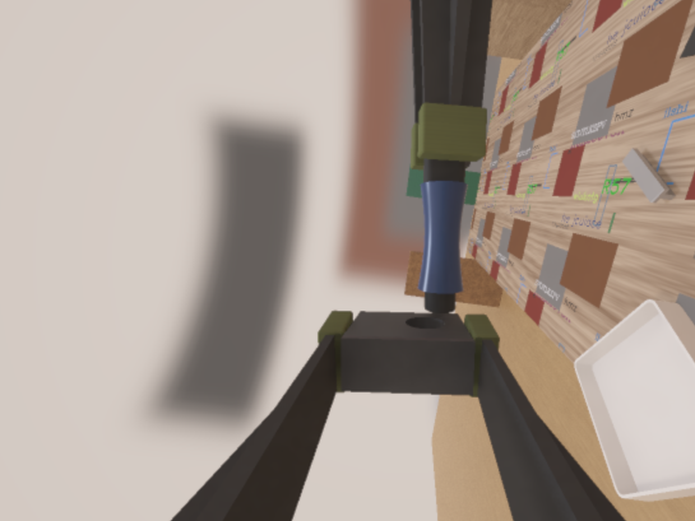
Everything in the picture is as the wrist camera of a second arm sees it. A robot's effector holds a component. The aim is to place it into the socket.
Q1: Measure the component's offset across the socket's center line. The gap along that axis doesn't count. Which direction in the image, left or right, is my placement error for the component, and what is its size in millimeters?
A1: Right, 4.9 mm

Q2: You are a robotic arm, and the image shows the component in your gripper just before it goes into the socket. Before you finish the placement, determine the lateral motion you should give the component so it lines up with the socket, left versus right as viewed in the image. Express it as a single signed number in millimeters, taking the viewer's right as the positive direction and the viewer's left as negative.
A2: -4.9 mm

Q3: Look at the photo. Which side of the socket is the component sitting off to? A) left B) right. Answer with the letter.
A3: B

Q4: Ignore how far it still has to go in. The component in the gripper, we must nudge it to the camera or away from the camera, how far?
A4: To the camera, 11.2 mm.

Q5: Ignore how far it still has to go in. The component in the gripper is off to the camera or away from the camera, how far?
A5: Away from the camera, 11.2 mm.
